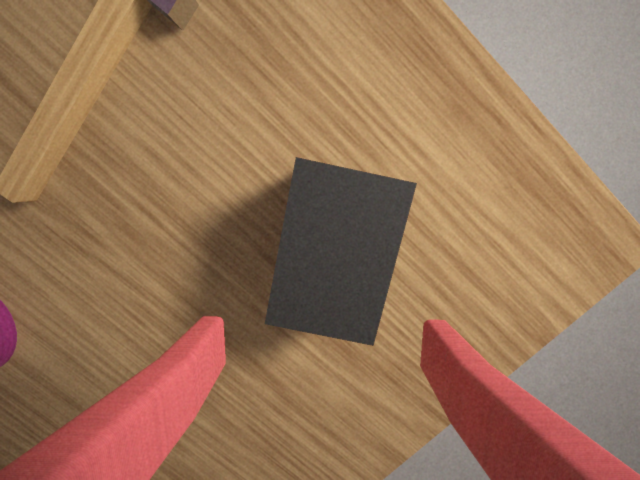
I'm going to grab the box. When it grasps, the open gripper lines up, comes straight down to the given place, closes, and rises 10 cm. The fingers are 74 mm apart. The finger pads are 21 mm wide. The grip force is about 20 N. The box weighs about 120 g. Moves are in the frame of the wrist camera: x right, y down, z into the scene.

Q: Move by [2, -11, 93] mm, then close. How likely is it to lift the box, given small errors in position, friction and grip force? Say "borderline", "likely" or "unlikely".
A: borderline
